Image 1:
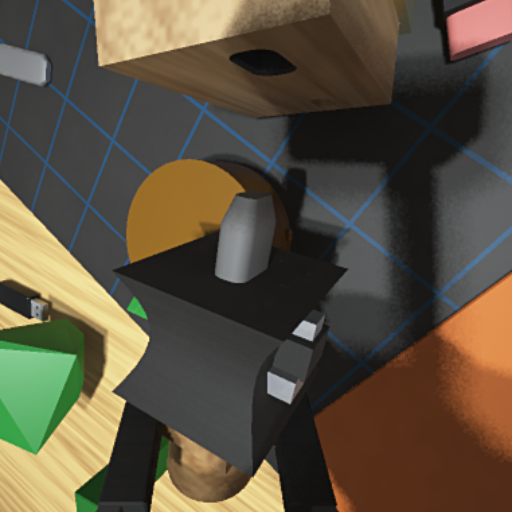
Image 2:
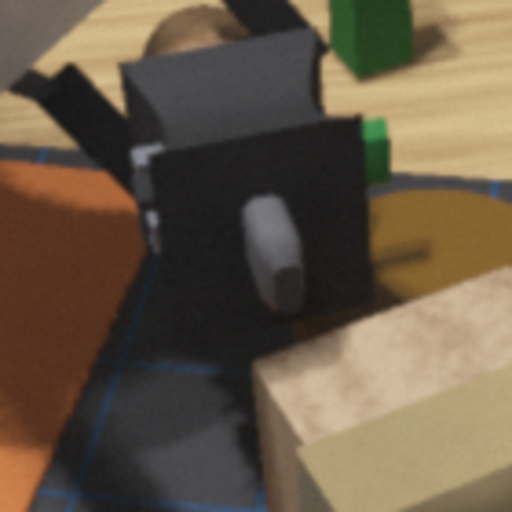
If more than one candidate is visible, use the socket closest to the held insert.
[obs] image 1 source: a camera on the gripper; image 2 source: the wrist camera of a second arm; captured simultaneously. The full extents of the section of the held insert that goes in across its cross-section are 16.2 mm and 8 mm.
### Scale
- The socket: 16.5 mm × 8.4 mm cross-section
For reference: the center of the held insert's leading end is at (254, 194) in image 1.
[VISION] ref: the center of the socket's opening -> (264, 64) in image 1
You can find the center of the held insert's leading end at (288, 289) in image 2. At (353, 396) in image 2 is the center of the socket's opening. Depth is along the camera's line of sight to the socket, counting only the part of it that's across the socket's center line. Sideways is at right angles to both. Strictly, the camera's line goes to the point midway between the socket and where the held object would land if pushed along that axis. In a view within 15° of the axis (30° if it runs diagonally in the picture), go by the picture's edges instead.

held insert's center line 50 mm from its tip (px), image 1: (224, 379)
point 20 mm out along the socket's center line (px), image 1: (261, 166)
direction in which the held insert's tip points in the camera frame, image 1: [0.12, -0.90, -0.42]
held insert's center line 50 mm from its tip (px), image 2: (230, 140)
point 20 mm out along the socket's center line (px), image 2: (302, 323)
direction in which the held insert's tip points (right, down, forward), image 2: [0.26, 0.59, -0.77]
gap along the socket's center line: 0.026 m
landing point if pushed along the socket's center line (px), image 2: (353, 382)
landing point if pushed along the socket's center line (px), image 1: (256, 59)
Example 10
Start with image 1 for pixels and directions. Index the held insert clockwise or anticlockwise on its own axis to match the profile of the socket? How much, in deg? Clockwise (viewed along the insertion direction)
clockwise, 1°
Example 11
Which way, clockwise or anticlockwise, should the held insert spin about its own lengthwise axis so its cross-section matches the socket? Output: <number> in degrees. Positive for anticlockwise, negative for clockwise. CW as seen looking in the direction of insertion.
-1
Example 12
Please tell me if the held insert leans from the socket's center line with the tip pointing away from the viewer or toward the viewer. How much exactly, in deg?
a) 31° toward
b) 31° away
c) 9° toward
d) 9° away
c
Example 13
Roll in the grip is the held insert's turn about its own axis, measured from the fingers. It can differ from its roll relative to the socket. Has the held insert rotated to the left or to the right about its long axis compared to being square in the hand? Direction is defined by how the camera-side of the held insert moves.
left
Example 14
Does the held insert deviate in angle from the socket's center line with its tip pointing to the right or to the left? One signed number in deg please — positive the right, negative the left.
8
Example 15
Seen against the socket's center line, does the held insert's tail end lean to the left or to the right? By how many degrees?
left, 8°
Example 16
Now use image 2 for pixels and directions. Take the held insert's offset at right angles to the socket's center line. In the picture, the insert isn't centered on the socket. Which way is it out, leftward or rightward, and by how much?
Rightward, 1 mm
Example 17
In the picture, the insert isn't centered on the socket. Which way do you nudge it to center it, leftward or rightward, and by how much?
Leftward, 1 mm
